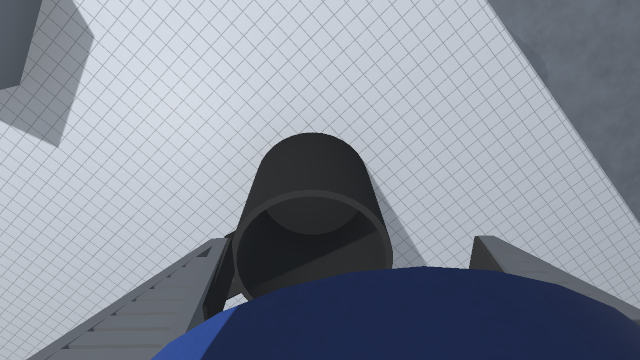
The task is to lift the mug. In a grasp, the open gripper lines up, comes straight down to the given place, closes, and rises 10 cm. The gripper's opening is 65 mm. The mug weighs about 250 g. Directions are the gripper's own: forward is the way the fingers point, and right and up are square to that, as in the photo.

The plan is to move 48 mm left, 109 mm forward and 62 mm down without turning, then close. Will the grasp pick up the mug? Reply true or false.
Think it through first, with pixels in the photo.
Open fingertips: (197, 237) and (307, 236)
Their height above the table: 65 mm
Way in: clear.
The fingers overlap it by 31 mm from their tips.
Width at the pads: 3 mm
Once gripped, the pads press on it head-on.
Weight: about 250 g
Center of mass: (304, 217), 35 mm horizontally from the middle of where it's gripped
The pads can hold that.
Answer: true

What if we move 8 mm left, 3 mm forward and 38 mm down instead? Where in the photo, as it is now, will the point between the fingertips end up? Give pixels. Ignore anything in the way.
(323, 350)

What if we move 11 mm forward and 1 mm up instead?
(349, 230)

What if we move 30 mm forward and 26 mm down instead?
(343, 266)

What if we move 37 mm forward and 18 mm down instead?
(342, 238)

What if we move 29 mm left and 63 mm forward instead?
(270, 168)

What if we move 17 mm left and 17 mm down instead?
(293, 303)

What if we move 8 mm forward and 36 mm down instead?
(347, 333)

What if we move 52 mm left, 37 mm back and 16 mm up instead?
(64, 306)
